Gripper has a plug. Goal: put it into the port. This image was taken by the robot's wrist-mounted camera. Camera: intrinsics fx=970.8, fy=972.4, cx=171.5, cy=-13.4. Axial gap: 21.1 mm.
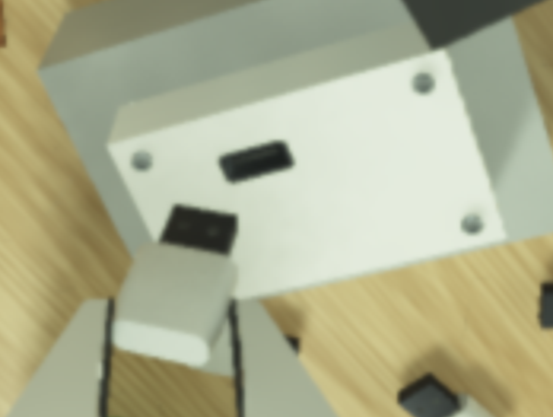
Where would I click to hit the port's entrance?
[256, 161]
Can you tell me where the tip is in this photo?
[205, 217]
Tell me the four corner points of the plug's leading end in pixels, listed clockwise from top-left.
[173, 202], [238, 213], [238, 233], [174, 221]
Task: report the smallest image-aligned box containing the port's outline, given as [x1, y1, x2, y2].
[221, 143, 290, 180]
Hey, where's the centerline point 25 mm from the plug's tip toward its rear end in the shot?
[167, 319]
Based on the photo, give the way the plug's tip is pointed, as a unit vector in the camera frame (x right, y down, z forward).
[0.27, -0.44, 0.85]
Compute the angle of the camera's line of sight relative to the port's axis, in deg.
35 degrees
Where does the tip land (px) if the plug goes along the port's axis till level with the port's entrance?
[215, 151]
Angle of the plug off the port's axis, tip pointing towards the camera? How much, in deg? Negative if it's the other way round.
3
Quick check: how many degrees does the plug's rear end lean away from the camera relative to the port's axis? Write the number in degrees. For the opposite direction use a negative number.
3
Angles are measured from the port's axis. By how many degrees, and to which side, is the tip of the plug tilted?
9° to the right
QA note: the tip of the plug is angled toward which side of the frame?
Right
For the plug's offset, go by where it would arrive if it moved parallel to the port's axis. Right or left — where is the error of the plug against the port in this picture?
Left
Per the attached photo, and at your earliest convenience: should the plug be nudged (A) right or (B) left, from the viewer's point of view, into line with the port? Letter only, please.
A
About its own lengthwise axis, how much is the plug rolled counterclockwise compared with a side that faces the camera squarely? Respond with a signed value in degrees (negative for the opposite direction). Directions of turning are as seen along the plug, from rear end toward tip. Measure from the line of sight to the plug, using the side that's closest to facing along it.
16
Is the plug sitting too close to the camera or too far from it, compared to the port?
Too close
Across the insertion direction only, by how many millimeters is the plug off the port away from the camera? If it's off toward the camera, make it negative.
-1.4 mm
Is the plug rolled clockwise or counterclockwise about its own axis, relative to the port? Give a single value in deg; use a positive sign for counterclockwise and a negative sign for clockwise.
-22
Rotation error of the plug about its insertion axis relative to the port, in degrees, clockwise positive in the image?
+22
